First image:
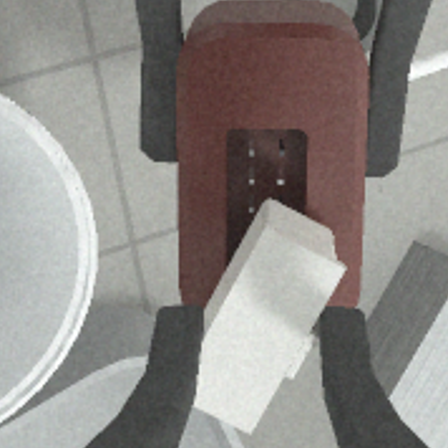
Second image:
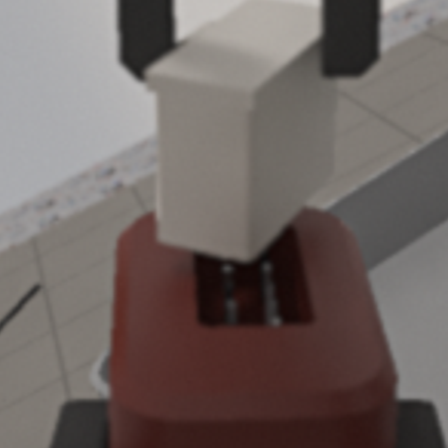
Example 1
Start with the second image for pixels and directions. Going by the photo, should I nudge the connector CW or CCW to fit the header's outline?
Nudge it 27.5° CCW.

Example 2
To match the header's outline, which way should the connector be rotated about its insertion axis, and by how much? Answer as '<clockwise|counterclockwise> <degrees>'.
counterclockwise 27.5

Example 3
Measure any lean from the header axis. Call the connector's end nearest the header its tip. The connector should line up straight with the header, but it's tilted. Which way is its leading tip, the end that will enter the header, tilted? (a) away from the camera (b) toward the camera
a

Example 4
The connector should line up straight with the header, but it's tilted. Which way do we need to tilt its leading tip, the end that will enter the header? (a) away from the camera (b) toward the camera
b

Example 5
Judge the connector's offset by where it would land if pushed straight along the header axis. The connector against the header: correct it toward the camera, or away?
toward the camera

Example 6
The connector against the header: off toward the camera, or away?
away

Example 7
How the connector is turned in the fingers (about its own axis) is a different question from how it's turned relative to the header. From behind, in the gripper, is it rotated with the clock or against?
with

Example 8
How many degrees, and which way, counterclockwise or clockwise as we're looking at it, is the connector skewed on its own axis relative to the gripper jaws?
27.5 degrees clockwise

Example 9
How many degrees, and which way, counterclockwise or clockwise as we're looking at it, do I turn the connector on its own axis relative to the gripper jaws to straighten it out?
27.5 degrees counterclockwise
